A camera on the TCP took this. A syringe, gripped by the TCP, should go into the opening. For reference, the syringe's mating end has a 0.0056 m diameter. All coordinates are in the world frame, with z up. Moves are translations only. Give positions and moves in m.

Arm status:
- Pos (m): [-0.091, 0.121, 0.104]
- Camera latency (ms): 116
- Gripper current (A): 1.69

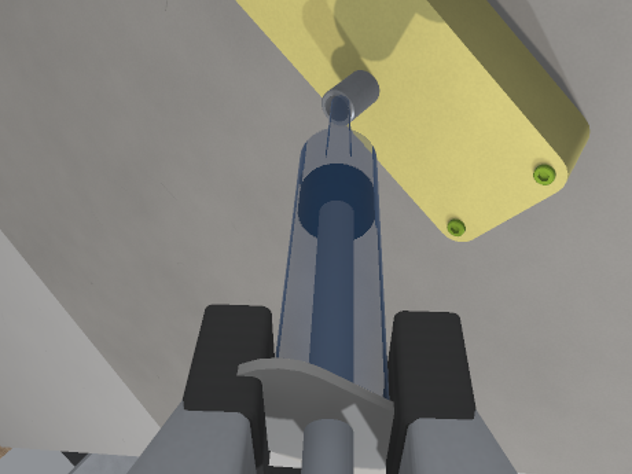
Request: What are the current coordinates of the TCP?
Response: [-0.091, 0.121, 0.104]
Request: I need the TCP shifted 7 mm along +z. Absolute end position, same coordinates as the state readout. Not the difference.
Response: [-0.091, 0.121, 0.111]
